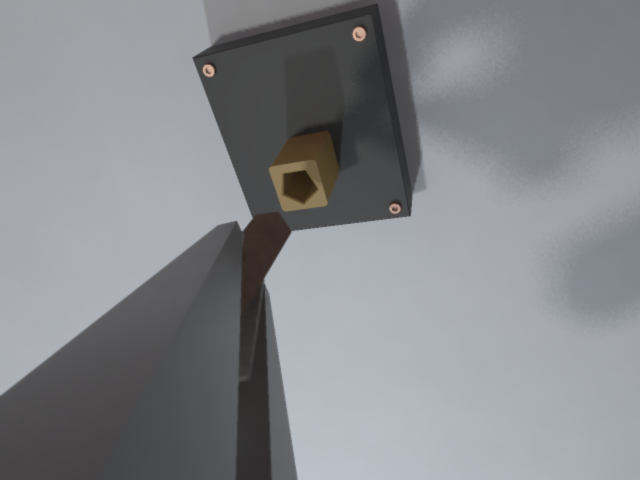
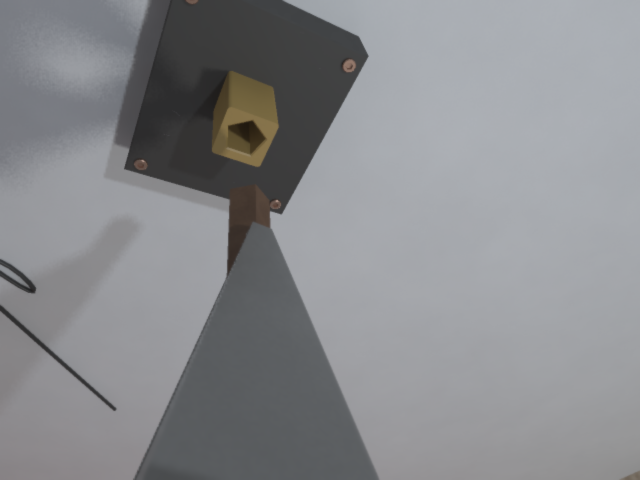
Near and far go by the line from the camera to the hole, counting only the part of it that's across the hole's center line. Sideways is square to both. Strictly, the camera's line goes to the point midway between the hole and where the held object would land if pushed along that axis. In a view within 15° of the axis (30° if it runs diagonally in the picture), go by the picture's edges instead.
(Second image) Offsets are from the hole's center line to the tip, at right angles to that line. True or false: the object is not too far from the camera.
False
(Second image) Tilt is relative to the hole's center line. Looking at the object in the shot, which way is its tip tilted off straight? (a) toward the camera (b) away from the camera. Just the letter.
a
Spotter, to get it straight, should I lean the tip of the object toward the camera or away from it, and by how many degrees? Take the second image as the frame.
Away from the camera, 5°
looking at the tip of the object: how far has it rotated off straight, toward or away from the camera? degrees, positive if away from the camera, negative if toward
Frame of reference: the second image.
-5°
